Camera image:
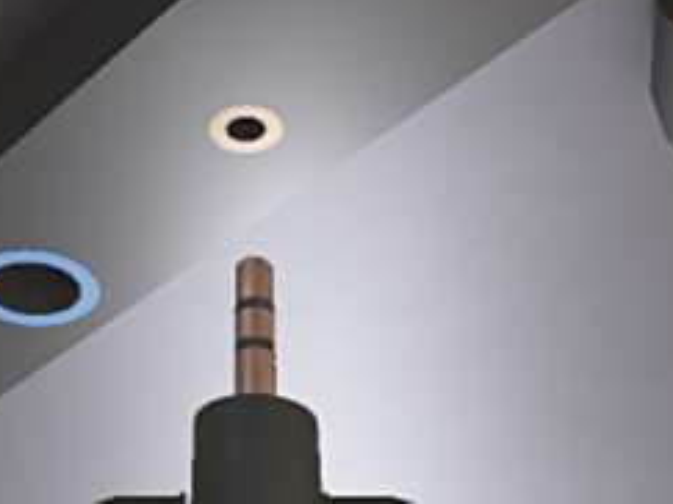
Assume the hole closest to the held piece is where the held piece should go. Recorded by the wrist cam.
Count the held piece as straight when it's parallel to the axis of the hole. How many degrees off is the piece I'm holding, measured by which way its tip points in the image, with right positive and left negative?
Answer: 2°
